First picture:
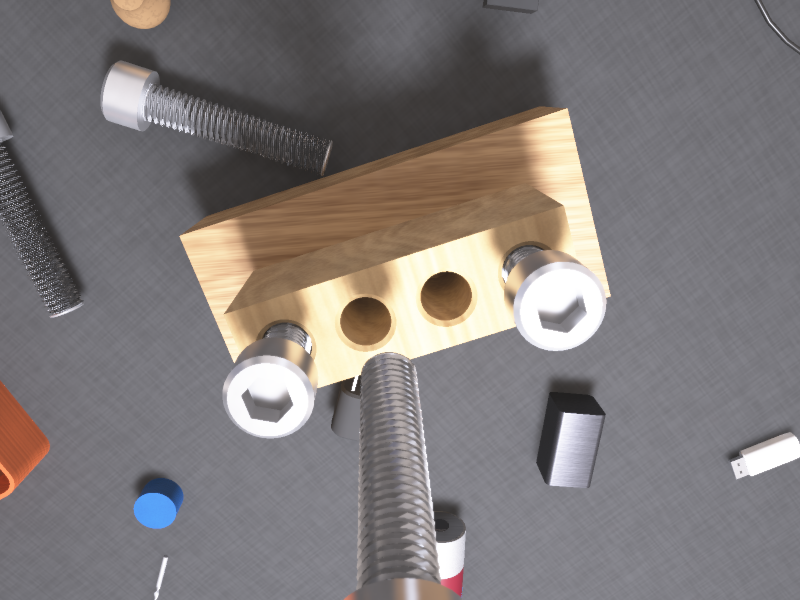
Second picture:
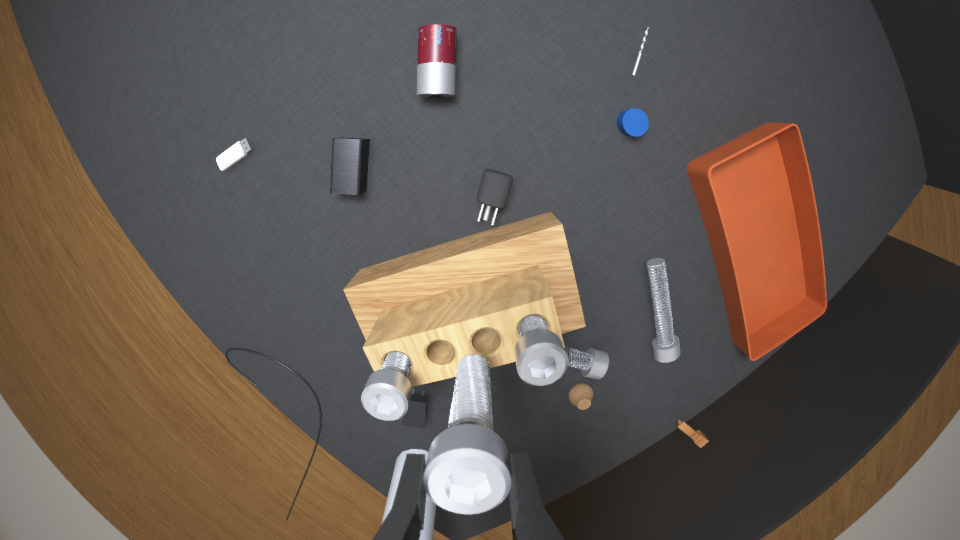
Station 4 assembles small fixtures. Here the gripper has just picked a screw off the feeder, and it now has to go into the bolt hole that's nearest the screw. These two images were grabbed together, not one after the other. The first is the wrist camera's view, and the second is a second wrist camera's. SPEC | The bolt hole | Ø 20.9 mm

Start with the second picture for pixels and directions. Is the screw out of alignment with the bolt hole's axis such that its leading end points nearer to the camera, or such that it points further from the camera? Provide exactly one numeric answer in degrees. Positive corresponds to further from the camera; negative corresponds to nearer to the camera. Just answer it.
11
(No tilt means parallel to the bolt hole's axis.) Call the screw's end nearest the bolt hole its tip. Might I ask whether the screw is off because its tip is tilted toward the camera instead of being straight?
No
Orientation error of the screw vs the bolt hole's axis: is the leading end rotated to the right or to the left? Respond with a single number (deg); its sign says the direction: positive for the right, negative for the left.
0
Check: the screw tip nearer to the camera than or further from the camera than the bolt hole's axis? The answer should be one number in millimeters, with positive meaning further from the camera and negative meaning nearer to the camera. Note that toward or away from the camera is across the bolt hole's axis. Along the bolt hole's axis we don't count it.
-5
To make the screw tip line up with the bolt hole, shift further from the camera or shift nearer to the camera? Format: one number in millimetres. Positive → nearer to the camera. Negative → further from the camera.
-5
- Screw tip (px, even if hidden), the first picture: [388, 374]
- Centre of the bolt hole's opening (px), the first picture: [365, 323]
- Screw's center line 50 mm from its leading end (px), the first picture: [393, 477]
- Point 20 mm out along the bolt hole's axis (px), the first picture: [364, 341]
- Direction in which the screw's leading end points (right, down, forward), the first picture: [-0.04, -0.48, 0.88]
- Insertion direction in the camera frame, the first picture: [-0.04, -0.30, 0.95]
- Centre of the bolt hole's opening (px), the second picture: [486, 342]
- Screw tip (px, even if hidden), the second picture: [473, 368]
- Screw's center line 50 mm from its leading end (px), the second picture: [471, 405]
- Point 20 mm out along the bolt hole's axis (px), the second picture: [486, 357]
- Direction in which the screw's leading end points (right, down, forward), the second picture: [0.04, -0.14, 0.99]
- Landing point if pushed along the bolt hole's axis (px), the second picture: [474, 336]
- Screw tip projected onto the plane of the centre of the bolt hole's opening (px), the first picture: [386, 333]
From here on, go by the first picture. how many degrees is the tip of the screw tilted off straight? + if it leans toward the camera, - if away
+11°
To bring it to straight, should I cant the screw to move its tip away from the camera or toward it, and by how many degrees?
Tip away from the camera, 11°
